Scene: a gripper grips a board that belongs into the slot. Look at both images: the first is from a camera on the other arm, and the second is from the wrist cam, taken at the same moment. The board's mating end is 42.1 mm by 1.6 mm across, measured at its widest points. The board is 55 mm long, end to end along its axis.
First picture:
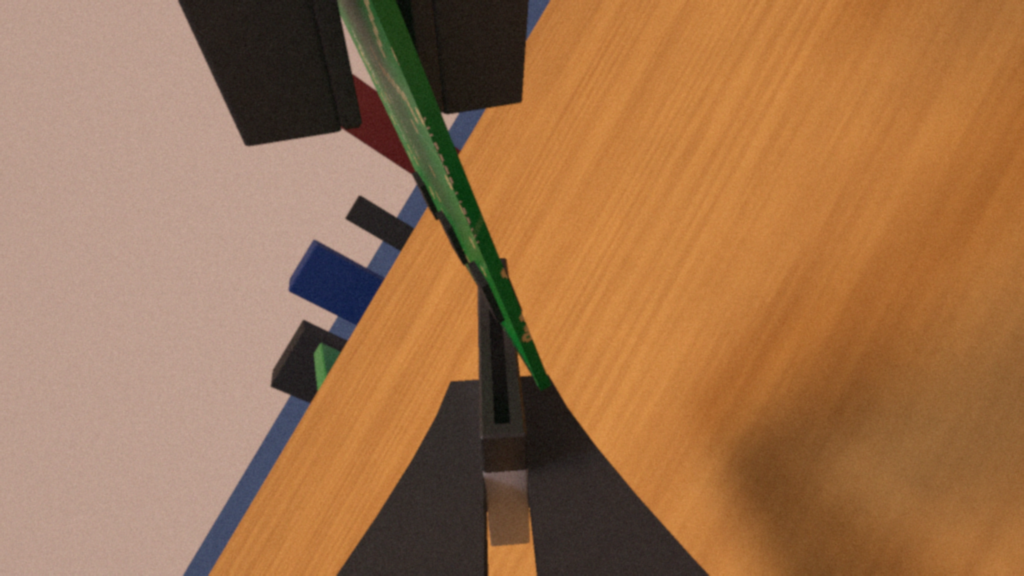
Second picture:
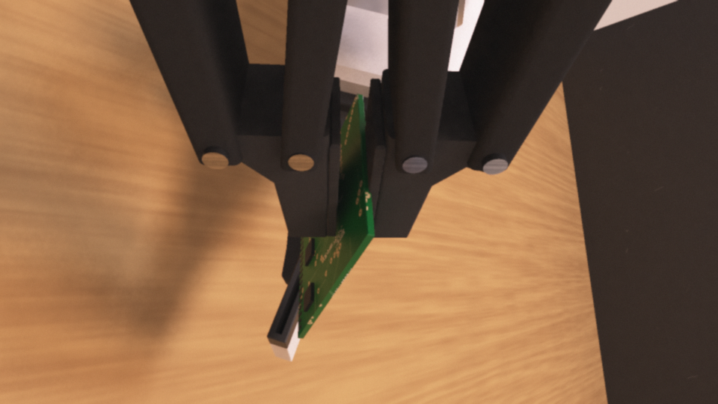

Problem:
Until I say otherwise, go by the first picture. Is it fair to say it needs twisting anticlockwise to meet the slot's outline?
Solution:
No

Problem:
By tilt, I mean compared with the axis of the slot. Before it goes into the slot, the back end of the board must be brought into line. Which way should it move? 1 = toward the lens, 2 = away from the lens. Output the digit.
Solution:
2

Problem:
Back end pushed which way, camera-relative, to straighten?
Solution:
Away from the camera.

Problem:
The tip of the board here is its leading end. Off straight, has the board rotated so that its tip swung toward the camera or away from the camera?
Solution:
Away from the camera

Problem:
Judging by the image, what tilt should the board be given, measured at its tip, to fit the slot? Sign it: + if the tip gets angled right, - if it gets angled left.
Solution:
-15°

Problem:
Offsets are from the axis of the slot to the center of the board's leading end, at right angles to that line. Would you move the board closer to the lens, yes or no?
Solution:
Yes

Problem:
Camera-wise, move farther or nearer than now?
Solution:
Nearer

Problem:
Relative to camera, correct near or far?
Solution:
Near

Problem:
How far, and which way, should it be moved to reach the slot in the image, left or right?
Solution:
0.7 mm right
